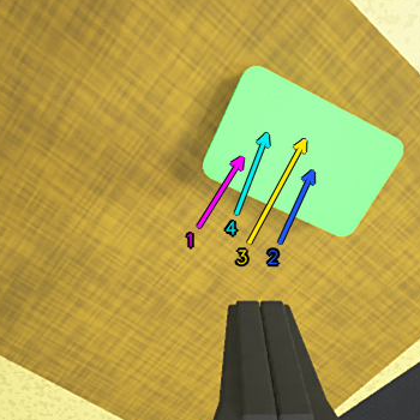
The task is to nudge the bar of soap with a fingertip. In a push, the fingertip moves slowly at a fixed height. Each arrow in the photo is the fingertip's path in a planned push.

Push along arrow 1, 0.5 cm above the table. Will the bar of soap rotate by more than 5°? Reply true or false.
true
